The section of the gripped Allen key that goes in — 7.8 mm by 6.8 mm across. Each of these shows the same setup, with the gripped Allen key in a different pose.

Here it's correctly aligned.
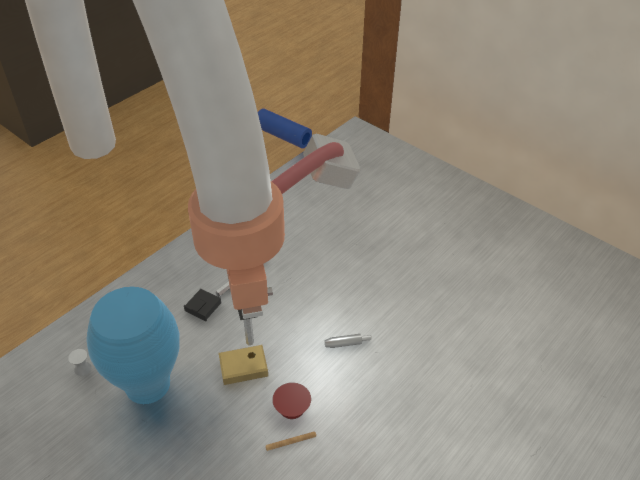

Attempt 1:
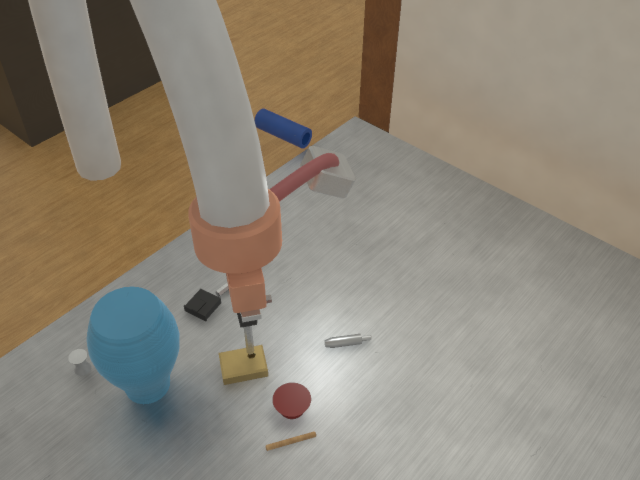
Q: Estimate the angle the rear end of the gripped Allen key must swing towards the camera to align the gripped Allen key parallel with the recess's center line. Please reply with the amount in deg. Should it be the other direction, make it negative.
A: 3
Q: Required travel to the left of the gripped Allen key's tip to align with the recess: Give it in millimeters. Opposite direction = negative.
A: -1
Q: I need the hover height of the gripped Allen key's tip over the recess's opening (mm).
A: 3 mm

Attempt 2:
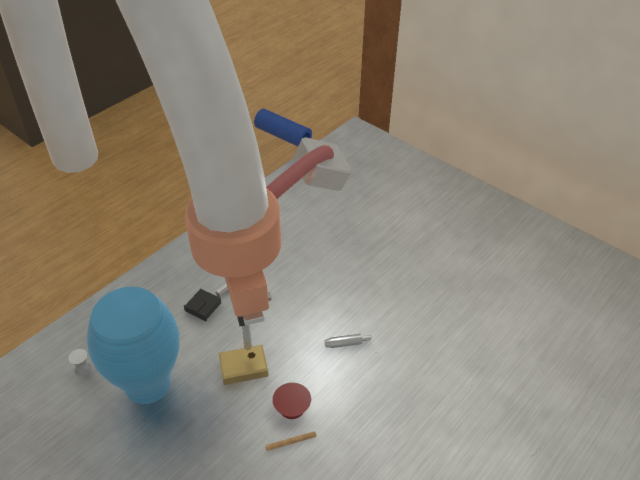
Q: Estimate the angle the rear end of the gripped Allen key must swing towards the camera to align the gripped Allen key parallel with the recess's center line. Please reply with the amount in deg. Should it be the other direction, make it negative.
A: -1
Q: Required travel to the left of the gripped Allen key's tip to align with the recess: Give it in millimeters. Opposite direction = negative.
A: -3
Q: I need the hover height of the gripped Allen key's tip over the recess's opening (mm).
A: 14 mm

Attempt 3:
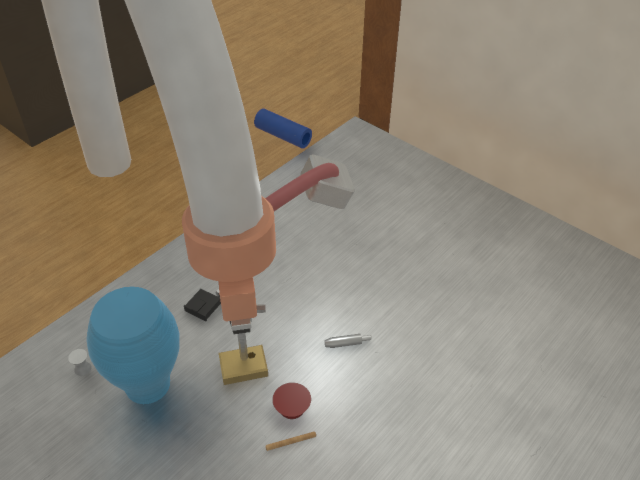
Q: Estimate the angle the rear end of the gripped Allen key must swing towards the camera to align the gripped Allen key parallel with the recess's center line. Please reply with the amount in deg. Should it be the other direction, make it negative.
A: 3
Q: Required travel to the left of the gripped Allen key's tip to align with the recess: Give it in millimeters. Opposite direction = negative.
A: -7
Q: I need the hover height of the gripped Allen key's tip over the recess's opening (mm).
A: 1 mm

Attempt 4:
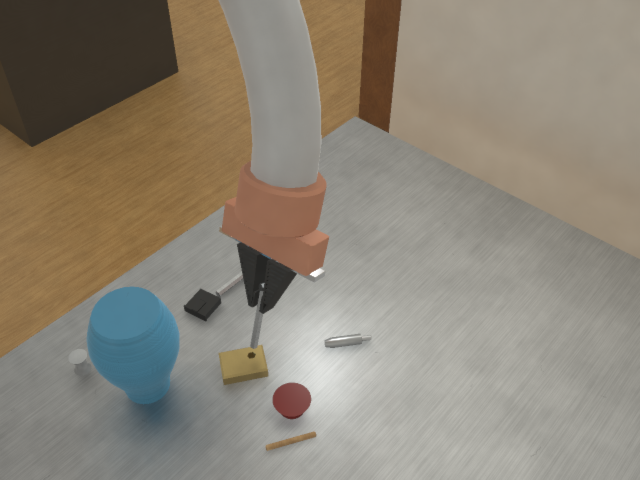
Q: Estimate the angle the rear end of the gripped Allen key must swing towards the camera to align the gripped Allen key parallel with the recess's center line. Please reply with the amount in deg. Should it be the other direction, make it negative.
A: 15
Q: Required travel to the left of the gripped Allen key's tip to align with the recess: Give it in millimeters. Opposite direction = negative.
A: 3
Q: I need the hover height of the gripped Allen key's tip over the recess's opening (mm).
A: 16 mm
